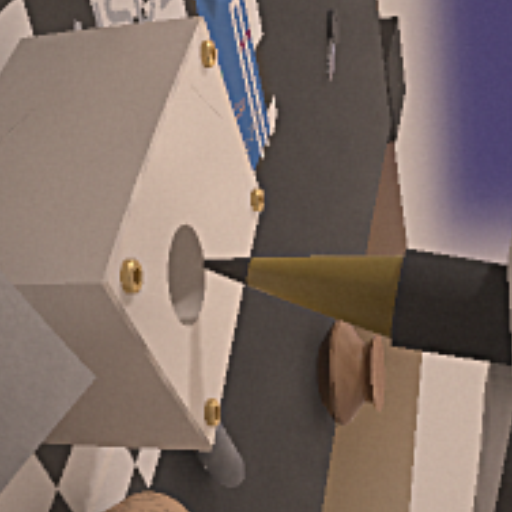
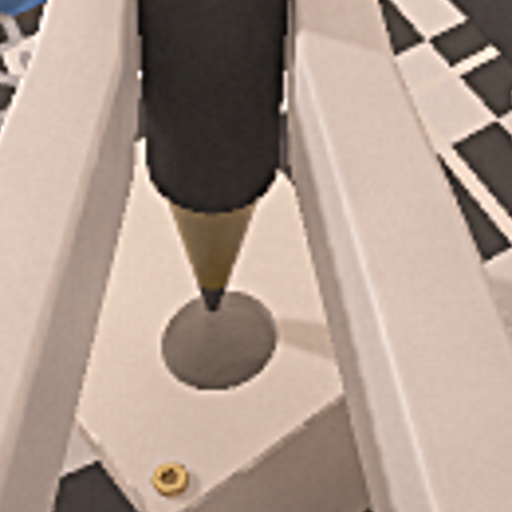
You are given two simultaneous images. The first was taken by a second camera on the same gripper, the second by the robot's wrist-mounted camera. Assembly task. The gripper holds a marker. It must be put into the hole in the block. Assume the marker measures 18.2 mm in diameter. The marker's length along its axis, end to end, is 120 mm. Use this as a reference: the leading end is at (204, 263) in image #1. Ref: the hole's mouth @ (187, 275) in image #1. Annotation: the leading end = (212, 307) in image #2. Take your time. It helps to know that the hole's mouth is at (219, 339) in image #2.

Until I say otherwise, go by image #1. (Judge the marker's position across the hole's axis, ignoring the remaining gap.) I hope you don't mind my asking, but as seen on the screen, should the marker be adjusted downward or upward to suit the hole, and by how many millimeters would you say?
Downward, 2.1 mm
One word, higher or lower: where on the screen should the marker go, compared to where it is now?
lower
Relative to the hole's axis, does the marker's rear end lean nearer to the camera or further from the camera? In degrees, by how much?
4° further
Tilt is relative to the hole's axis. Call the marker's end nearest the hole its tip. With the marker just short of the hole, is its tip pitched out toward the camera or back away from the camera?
Out toward the camera
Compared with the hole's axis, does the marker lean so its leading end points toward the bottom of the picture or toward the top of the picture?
Up
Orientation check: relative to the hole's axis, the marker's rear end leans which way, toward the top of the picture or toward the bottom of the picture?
Down
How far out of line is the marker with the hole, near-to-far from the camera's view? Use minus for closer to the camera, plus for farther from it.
+4.8 mm
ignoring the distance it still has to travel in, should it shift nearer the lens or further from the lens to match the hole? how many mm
nearer the lens, 4.8 mm
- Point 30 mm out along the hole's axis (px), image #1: (346, 270)
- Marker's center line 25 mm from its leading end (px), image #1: (332, 286)
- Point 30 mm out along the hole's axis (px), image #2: (176, 232)
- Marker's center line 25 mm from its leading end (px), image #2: (212, 215)
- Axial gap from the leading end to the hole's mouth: 1.6 mm
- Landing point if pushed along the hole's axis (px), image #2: (214, 313)
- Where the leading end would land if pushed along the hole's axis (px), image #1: (196, 263)
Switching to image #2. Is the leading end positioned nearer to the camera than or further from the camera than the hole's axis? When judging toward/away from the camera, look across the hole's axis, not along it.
Further
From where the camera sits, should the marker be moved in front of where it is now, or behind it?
in front
